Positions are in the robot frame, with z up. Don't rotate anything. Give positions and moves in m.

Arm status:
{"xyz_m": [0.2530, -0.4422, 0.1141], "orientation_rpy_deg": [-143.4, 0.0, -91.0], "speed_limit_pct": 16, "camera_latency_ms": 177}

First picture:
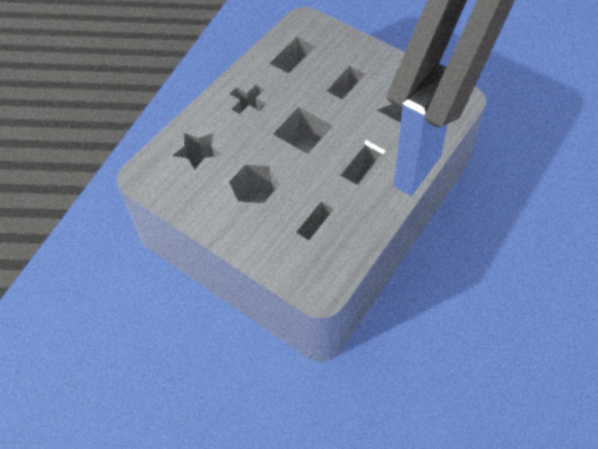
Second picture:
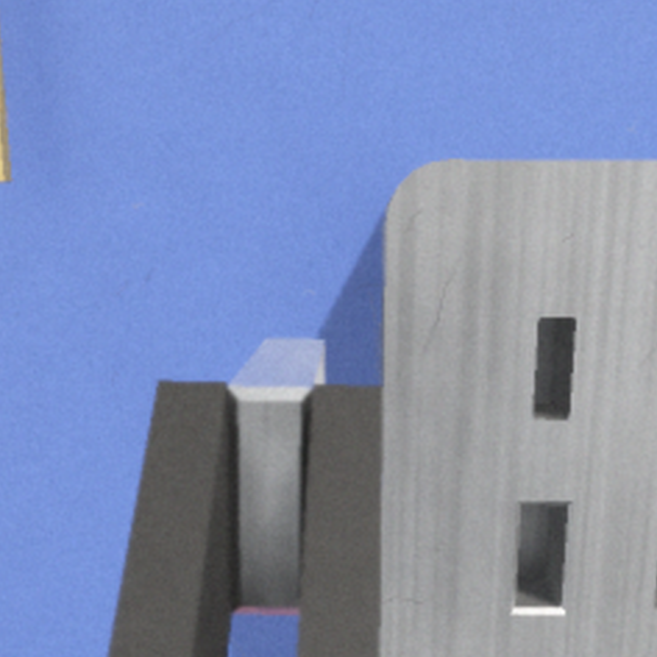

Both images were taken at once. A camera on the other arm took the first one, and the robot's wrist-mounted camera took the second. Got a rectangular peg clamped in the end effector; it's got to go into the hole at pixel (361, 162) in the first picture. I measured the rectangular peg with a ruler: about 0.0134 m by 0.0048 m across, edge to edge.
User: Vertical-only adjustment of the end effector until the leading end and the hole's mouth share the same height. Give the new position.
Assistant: [0.2530, -0.4422, 0.0594]
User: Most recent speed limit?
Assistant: 16%
